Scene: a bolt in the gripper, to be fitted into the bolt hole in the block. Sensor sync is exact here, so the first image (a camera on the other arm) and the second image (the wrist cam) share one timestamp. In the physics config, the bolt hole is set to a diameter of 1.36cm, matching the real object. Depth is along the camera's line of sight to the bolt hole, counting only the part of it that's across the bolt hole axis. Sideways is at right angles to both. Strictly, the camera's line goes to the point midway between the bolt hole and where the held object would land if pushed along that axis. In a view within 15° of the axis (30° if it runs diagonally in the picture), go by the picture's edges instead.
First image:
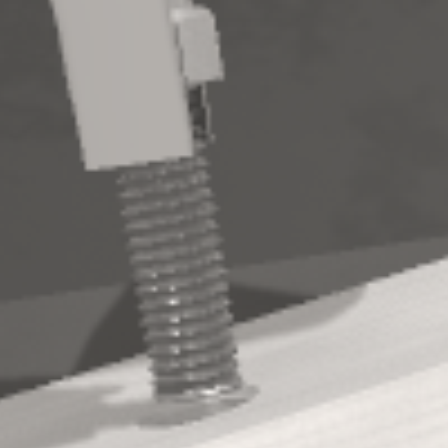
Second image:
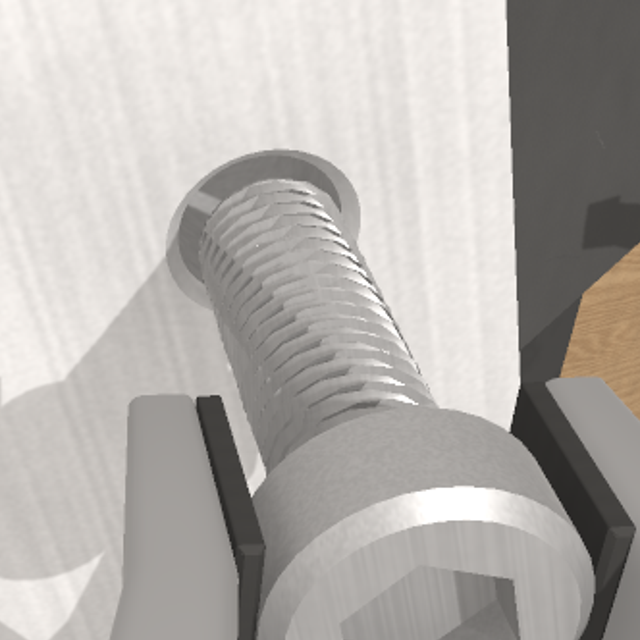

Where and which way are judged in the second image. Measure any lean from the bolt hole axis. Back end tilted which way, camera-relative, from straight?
Toward the camera.
